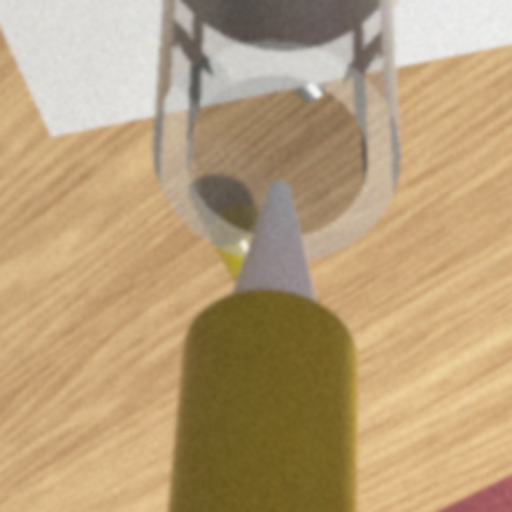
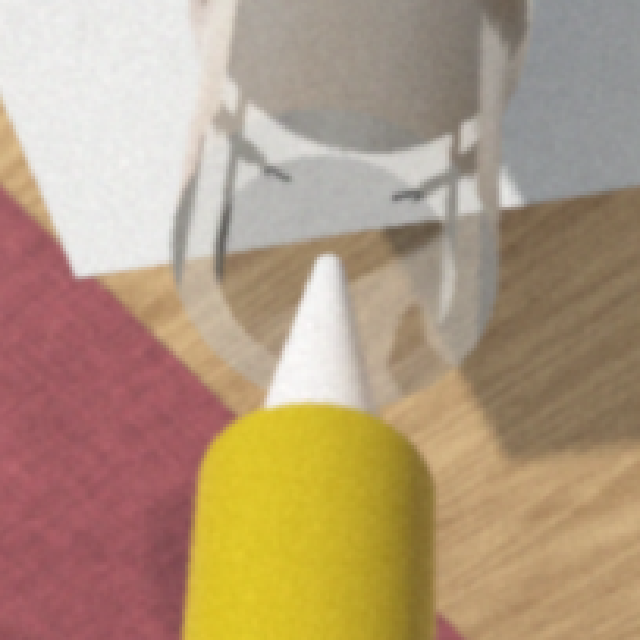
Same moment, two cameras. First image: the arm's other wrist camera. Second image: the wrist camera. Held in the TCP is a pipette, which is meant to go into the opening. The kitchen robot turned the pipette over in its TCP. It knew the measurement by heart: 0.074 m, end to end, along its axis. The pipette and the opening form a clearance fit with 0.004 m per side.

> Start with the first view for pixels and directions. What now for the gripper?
It's lined up and straight, so guide it straight in.
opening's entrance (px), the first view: (277, 161)
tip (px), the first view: (279, 189)
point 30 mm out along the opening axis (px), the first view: (275, 381)
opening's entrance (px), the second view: (334, 271)
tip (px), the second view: (329, 268)
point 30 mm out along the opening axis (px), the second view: (307, 540)
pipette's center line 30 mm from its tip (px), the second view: (314, 555)
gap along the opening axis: 2.1 mm
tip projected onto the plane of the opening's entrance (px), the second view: (331, 251)
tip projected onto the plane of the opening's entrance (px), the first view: (279, 175)
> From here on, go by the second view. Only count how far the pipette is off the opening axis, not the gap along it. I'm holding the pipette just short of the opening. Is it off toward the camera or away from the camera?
It's off toward the camera.
